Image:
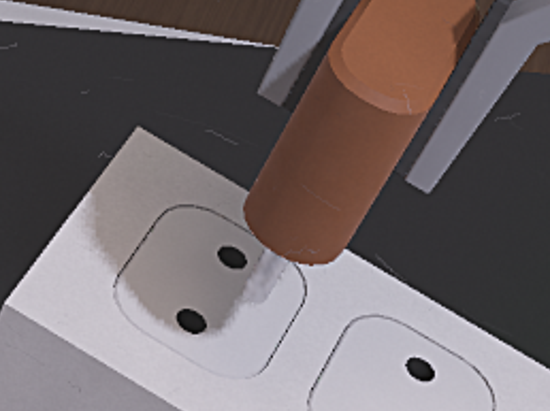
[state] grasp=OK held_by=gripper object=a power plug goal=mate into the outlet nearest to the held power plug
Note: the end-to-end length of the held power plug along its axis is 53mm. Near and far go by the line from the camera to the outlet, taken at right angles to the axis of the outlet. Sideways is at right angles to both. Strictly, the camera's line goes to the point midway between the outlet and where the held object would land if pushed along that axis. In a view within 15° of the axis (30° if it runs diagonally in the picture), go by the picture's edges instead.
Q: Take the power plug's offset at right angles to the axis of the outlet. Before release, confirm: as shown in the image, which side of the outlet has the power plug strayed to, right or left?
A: Right
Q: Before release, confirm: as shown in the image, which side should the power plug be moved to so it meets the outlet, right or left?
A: Left
